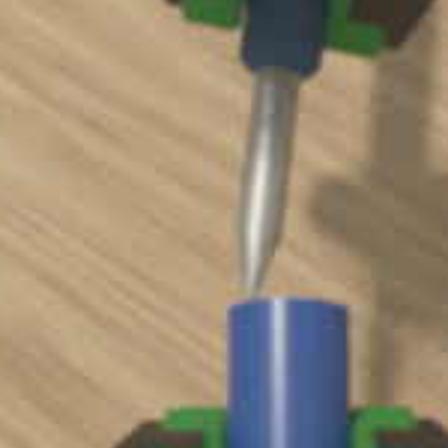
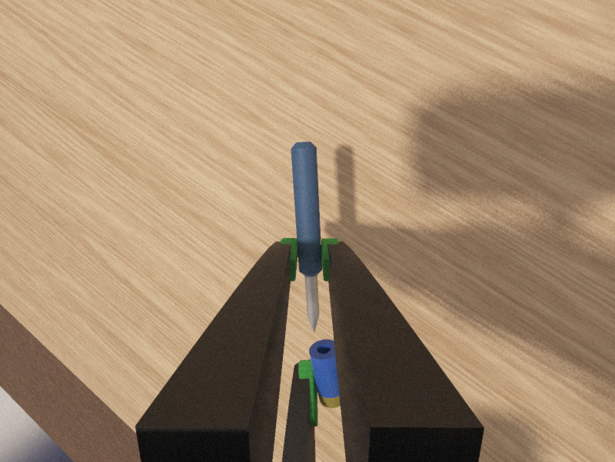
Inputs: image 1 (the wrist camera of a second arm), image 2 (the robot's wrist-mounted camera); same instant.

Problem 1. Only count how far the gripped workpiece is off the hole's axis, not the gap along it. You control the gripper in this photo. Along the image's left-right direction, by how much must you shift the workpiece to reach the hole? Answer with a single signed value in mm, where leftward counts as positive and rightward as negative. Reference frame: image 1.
-3.8 mm
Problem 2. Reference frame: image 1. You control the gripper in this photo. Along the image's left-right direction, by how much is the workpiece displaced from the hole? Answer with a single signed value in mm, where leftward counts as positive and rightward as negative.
+3.8 mm
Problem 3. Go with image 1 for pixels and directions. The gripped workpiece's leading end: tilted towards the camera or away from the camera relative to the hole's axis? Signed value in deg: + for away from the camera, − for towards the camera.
-4
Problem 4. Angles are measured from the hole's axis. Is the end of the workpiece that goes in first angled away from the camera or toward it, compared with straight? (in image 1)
toward
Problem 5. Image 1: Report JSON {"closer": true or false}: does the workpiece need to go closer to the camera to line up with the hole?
{"closer": true}
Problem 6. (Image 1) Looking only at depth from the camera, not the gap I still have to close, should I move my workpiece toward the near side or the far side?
Toward the near side.
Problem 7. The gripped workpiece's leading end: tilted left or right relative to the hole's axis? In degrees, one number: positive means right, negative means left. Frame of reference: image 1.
-7
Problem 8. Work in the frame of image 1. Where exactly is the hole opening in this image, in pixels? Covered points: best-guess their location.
(288,310)
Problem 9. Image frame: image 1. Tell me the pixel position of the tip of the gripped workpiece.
(250,301)
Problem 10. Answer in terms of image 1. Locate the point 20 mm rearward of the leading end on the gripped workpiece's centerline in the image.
(272,122)
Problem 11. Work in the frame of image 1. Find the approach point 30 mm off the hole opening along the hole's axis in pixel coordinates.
(286,18)
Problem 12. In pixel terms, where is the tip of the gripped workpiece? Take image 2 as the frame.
(314,331)
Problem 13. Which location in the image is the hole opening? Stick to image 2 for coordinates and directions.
(323,348)
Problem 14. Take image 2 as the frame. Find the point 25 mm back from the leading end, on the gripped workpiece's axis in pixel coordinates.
(310,274)
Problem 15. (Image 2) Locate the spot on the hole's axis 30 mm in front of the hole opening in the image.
(310,280)
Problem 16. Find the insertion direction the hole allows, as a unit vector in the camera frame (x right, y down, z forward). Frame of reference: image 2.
[0.18, 0.93, 0.32]
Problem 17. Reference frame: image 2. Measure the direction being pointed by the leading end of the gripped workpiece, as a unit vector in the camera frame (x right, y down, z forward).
[0.06, 0.96, 0.27]
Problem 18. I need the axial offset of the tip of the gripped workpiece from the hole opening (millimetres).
2.8
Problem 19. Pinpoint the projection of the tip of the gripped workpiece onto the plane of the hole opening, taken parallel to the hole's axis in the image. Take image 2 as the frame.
(315,336)
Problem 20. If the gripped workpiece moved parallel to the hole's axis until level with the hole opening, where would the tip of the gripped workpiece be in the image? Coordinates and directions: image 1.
(250,327)
